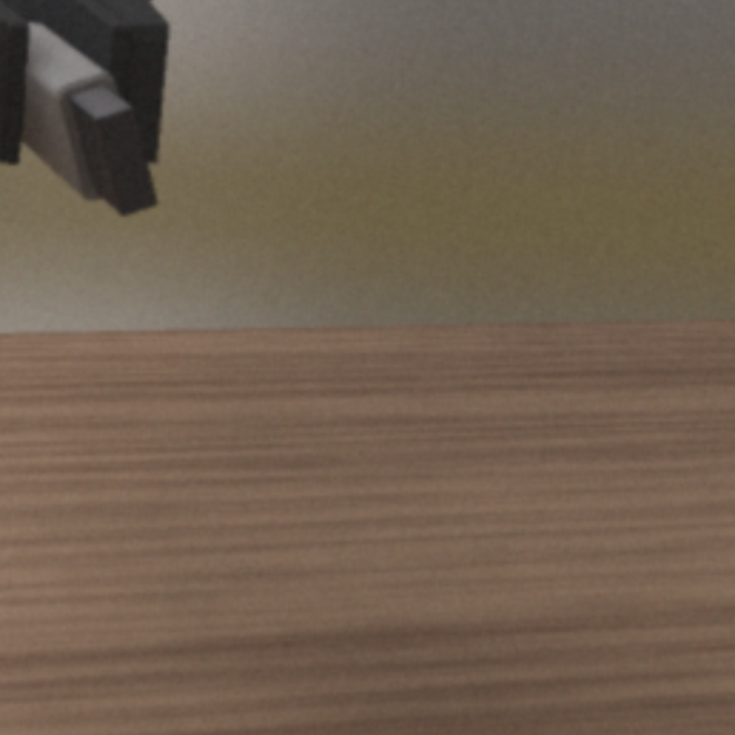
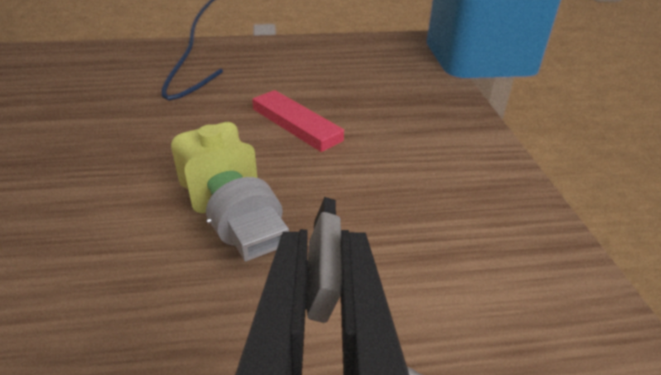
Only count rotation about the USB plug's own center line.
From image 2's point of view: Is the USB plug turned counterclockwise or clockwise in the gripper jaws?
Clockwise

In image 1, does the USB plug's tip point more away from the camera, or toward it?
Toward

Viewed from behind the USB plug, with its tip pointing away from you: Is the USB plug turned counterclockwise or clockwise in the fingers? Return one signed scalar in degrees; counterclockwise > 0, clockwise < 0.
-19

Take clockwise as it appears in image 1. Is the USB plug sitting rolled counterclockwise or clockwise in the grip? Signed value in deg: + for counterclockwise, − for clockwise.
19

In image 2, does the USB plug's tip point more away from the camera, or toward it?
Away
